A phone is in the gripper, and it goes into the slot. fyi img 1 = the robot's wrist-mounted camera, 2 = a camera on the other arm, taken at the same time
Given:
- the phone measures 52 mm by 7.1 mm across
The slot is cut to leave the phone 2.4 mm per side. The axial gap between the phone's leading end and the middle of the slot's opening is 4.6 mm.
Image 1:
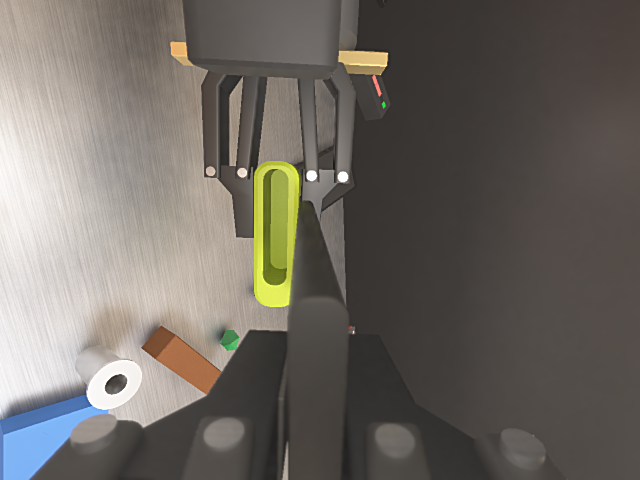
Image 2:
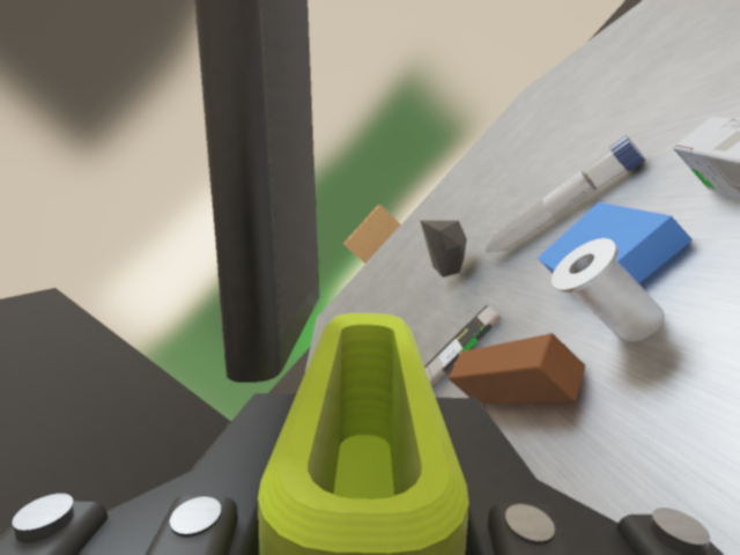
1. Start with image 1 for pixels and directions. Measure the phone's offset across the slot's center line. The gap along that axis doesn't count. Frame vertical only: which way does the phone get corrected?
Toward the top
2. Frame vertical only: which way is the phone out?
Toward the bottom
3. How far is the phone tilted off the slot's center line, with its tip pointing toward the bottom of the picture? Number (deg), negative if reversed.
-0.2
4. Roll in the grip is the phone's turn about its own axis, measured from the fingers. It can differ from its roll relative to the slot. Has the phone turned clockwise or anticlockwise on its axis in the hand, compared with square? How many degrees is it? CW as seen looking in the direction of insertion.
Anticlockwise, 1.3°
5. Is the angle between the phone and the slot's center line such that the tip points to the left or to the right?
Left
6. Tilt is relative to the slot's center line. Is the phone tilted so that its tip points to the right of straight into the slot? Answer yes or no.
no
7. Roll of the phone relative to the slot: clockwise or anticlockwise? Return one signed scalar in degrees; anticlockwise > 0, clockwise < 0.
1.3
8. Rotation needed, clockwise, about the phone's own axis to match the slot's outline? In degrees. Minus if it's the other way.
1.3
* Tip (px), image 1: (305, 255)
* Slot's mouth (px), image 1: (275, 229)
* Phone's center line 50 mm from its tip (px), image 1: (307, 293)
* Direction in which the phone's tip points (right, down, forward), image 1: [-0.05, -0.22, 0.97]
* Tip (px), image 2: (288, 324)
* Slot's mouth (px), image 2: (366, 373)
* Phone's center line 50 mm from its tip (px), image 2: (272, 36)
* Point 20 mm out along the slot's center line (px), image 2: (369, 250)
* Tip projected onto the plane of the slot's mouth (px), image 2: (288, 347)
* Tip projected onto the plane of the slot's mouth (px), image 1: (305, 252)
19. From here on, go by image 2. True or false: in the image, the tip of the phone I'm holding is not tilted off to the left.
True
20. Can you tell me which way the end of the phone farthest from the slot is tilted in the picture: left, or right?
Left
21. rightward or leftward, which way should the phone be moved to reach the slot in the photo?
rightward
